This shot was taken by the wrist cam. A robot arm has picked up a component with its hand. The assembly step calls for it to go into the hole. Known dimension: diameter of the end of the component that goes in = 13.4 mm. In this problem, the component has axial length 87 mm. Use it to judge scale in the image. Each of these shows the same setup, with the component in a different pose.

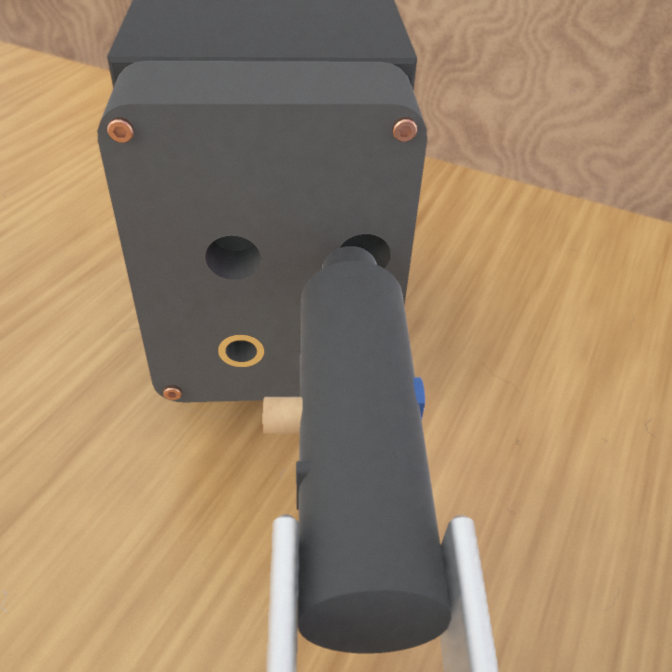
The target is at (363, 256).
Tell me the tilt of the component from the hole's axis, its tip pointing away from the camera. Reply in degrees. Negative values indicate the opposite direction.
-1

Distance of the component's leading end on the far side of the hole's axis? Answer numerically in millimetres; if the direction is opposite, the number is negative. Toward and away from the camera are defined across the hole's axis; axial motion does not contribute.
-2.0

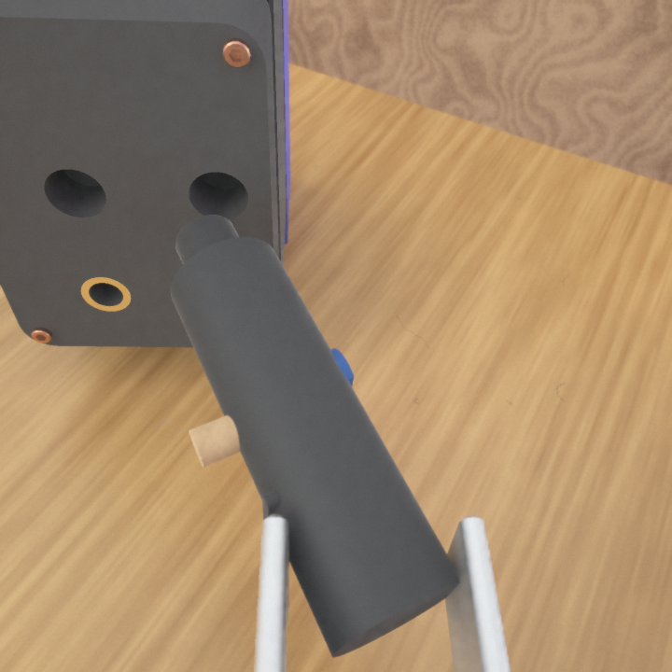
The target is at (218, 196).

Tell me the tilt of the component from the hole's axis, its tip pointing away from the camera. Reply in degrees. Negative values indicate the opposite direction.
-3

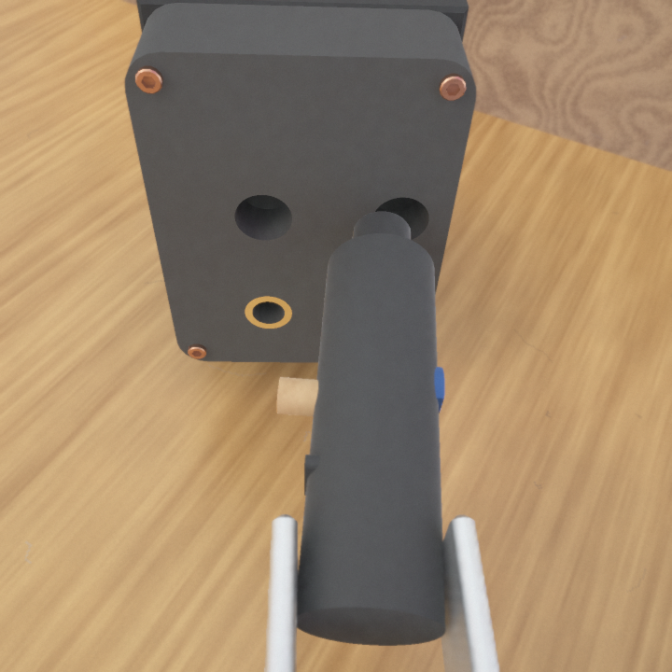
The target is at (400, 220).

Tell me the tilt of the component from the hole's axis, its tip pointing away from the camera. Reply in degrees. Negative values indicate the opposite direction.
-5

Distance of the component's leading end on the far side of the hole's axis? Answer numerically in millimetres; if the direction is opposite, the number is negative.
-2.6

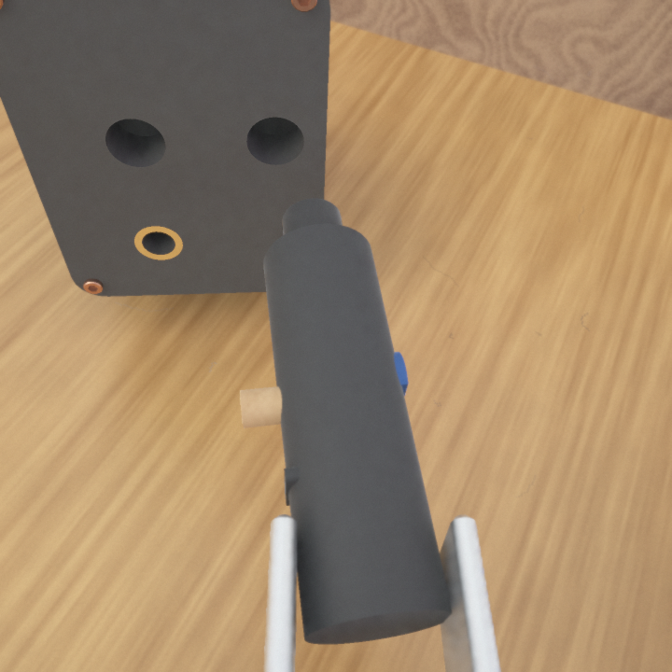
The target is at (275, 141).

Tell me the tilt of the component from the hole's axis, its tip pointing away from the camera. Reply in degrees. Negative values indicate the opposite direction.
-5

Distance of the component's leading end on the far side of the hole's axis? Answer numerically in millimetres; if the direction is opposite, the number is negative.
5.0

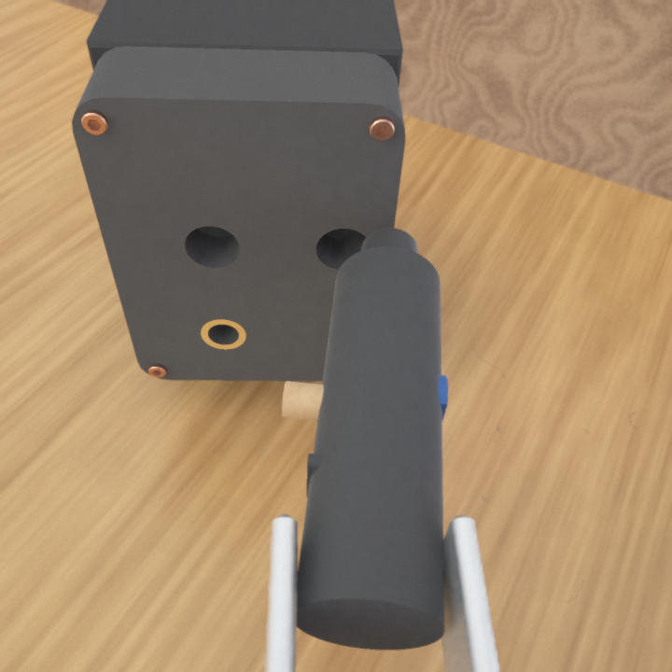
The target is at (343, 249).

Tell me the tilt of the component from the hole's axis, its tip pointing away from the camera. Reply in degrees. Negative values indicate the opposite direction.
-1

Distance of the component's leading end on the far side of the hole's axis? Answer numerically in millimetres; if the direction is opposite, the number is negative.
-5.6

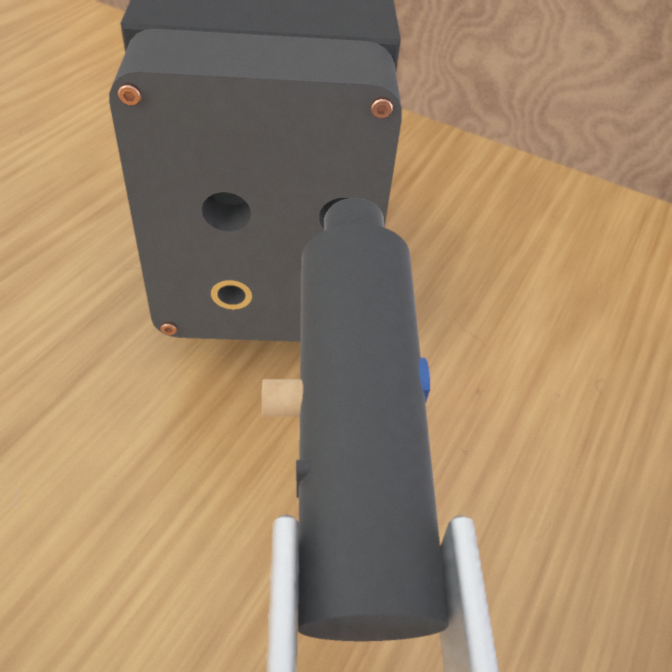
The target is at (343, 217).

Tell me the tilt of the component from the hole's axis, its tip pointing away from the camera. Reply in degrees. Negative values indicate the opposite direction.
-9

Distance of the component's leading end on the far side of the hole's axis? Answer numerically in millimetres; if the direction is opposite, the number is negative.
-23.6

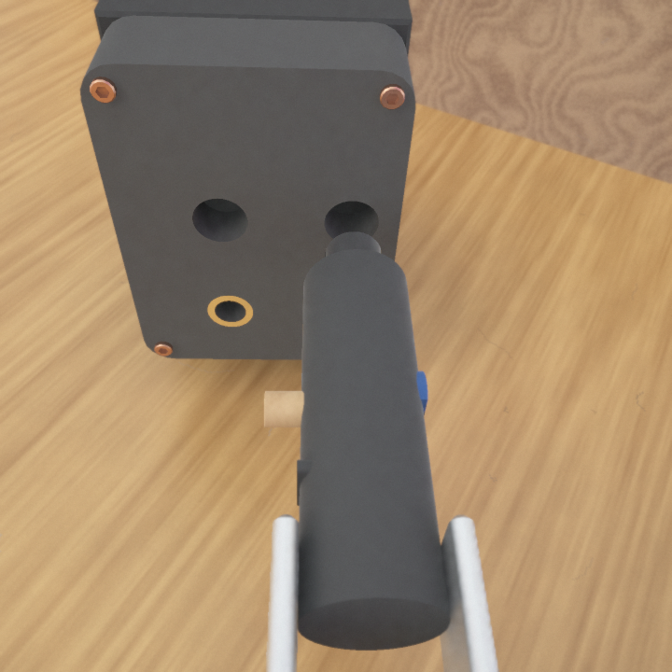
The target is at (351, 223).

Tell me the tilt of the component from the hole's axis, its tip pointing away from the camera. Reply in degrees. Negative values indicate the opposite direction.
0

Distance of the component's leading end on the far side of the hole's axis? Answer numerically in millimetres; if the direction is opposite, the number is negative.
0.0
